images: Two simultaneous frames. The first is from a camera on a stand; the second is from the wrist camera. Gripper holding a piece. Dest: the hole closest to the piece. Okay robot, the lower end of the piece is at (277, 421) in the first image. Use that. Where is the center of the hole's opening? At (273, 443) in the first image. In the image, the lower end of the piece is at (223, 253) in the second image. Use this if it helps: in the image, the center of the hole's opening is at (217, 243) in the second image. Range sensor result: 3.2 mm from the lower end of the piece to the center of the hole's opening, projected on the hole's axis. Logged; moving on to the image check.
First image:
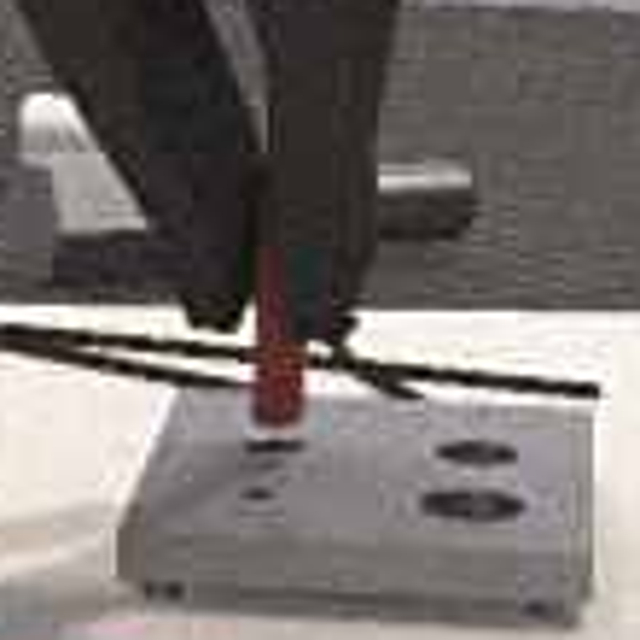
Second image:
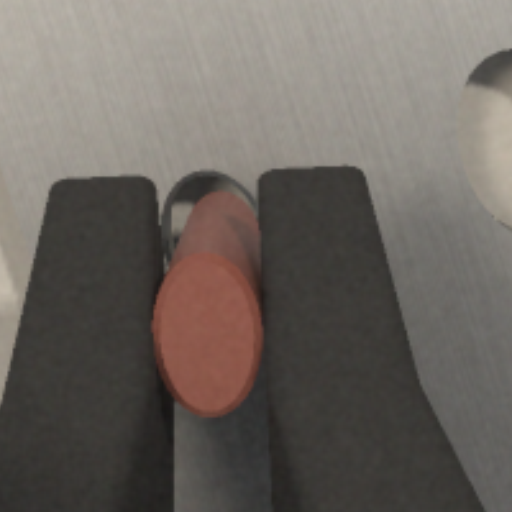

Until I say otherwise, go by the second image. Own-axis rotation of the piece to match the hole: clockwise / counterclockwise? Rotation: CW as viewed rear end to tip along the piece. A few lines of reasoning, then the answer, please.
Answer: Across its tip, its midline runs from (188, 254) to (257, 251)
Matched to the hole, that would run from (189, 263) to (256, 242)
So it's rolled about 15° clockwise
Answer: counterclockwise
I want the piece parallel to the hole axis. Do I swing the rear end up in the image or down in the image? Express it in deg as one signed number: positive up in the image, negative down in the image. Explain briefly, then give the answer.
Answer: Tip at (223, 253)
30 mm back along its center line: (210, 318)
If it were straight, that would be at (210, 318)
The difference has a component of 0.0 px up in the image
At about 14.53 px/mm, that's 0.0 / 14.53 = 0.0 mm
Its rear end leans asin(0.0 / 30) = 0° that way
Answer: 0
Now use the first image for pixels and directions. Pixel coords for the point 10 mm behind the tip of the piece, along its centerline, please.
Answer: (280, 349)
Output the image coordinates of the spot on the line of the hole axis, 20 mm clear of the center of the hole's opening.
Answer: (279, 298)
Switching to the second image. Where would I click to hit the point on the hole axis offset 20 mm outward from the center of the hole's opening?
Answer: (208, 280)
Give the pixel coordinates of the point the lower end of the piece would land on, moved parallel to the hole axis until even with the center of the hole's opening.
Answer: (224, 247)
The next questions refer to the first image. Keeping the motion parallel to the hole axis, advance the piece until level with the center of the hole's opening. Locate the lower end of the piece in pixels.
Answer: (276, 444)
